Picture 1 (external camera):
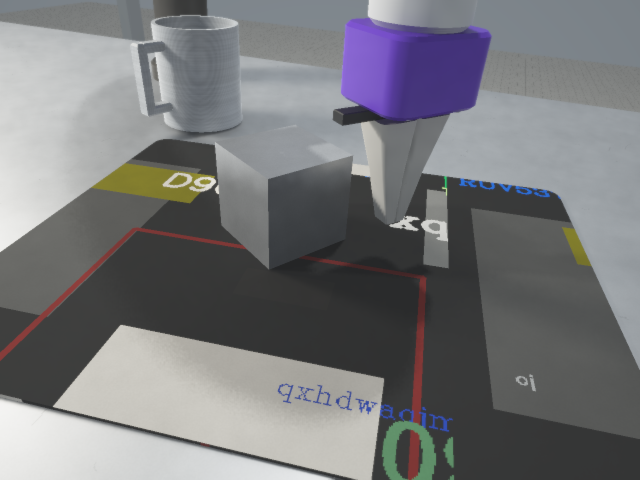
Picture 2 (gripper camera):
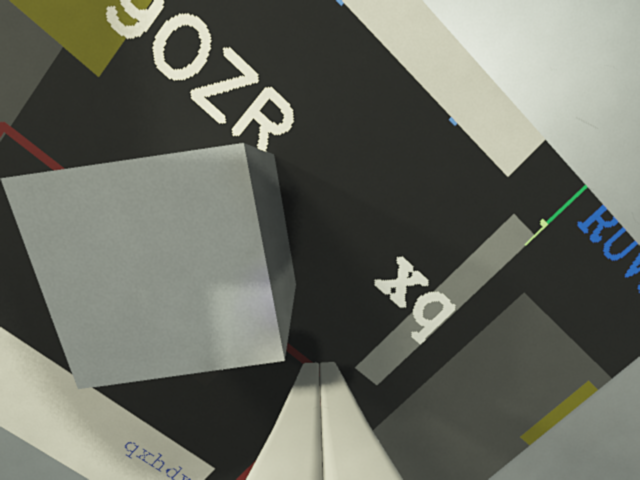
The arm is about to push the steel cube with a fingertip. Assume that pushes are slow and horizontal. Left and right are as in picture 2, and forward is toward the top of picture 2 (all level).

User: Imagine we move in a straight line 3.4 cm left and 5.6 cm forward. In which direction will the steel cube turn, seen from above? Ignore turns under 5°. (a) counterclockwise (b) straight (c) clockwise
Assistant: a
